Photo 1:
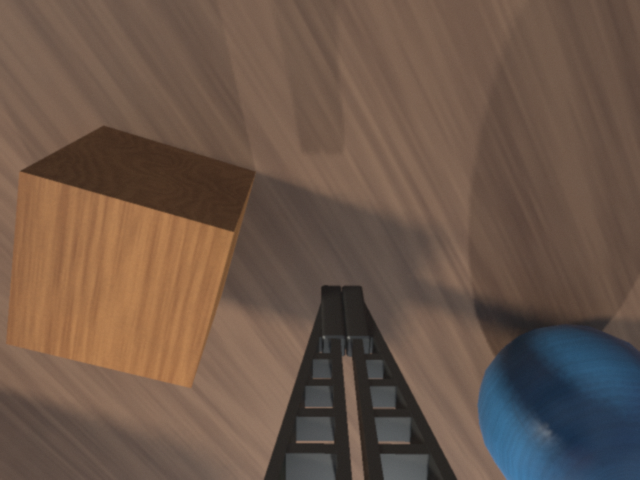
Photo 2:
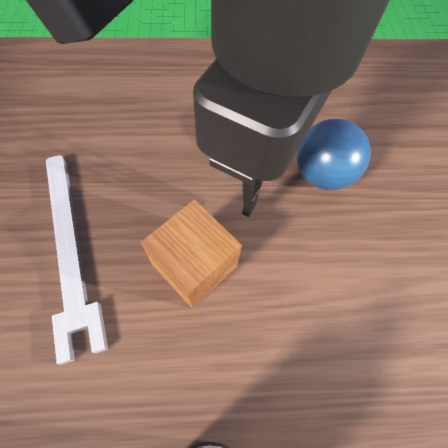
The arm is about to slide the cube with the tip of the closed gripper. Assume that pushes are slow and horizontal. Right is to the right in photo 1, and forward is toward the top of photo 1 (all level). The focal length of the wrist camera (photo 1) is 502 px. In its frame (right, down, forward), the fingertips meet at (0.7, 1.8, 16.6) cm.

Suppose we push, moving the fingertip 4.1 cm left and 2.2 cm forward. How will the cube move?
It slides, and turns counterclockwise by about 15° (seen from above).

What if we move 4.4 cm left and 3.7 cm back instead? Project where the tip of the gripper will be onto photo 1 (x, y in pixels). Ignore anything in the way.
(216, 382)

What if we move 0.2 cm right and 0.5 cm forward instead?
(347, 279)

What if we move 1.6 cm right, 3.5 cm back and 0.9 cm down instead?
(380, 360)

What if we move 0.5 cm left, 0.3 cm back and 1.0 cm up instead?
(328, 318)

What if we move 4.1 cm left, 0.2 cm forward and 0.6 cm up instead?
(214, 297)
